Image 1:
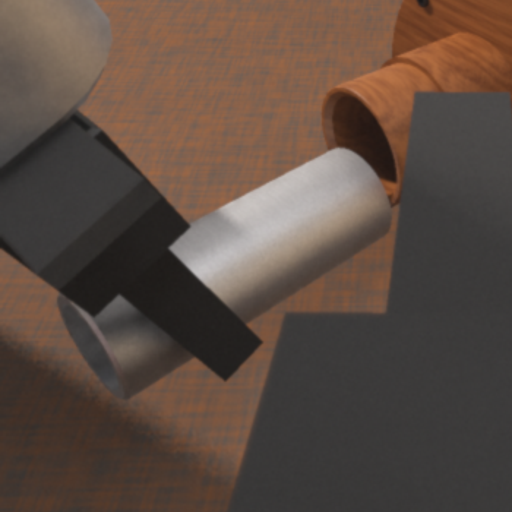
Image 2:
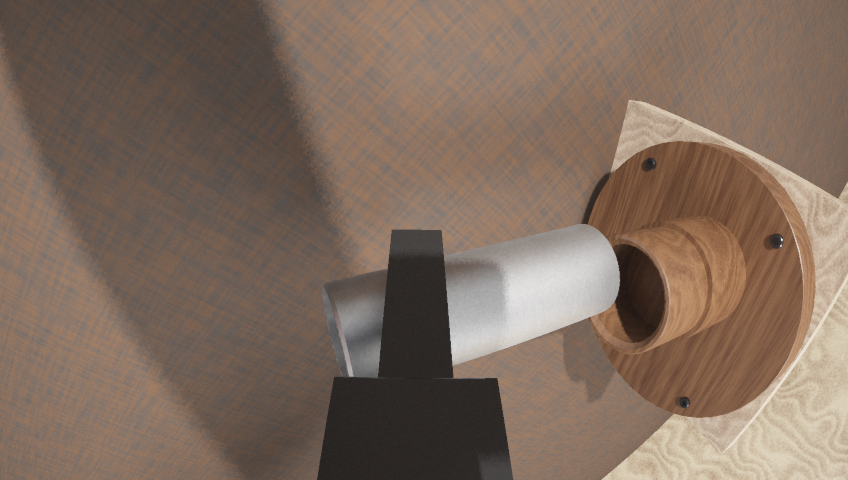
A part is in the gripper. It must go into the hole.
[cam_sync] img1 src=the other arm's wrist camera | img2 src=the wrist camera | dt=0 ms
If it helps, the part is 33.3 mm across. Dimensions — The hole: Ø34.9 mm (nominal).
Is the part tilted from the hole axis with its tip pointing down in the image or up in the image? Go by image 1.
Up
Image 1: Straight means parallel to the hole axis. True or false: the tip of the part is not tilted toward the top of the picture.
False
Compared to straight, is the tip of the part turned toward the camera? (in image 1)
No
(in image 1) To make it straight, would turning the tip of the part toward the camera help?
Yes
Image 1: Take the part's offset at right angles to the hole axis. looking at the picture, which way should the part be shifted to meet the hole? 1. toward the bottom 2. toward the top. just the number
2
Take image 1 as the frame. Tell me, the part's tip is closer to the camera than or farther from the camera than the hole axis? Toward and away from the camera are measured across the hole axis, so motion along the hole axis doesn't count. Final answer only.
Farther
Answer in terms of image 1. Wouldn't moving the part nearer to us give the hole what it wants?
Yes
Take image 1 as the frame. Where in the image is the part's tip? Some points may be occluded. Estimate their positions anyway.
[356, 194]
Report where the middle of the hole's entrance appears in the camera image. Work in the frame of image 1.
[358, 149]
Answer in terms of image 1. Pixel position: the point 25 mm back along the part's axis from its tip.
[296, 229]
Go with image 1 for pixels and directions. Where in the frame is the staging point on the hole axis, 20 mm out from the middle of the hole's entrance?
[305, 173]
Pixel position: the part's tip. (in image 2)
[587, 268]
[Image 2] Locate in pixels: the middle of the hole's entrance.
[621, 295]
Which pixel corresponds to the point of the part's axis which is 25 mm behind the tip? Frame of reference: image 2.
[532, 286]
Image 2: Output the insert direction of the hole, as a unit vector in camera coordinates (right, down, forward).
[0.92, -0.11, 0.37]
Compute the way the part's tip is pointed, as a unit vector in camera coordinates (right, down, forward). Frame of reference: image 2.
[0.93, -0.19, 0.32]
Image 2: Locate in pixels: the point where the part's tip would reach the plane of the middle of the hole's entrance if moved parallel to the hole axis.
[590, 268]
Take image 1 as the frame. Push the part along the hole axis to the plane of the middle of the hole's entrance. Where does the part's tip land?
[361, 192]
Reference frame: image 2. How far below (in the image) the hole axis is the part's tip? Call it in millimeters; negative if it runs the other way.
-12.0
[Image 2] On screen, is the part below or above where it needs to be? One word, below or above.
above
